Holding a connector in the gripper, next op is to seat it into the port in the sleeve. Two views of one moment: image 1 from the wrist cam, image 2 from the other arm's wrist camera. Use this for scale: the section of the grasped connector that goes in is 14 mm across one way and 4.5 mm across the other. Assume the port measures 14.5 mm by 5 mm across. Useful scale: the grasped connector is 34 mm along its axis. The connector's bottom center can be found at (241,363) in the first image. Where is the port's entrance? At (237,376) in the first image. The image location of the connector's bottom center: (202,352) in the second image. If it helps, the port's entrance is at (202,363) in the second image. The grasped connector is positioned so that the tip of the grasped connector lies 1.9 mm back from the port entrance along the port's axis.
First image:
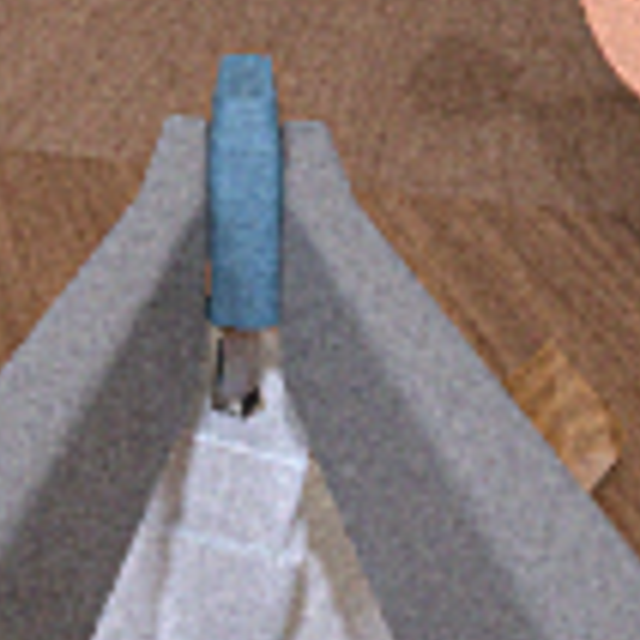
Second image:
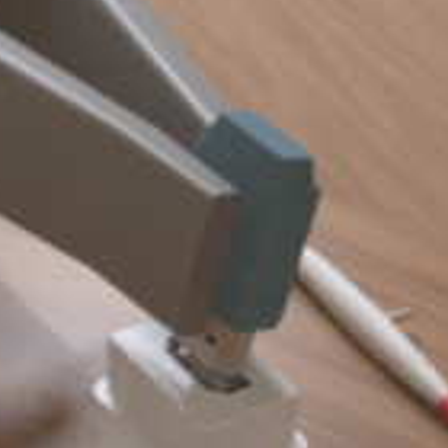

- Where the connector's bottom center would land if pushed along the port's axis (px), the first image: (237,378)
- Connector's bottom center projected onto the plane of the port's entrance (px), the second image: (201,362)
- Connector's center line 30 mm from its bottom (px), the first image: (246,112)
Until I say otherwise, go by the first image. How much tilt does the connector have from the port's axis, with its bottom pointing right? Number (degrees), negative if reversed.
14.1
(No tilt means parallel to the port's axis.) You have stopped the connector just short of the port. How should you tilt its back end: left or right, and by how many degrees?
Right, 14.1°
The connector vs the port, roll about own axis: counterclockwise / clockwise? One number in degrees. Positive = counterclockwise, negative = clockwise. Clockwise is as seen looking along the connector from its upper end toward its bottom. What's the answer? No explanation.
0.0
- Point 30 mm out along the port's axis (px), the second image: (214,183)
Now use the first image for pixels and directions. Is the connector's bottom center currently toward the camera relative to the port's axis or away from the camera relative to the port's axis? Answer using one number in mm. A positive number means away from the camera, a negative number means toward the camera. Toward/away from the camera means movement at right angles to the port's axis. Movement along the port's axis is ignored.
0
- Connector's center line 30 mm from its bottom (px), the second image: (258,162)
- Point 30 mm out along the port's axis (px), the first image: (303,136)
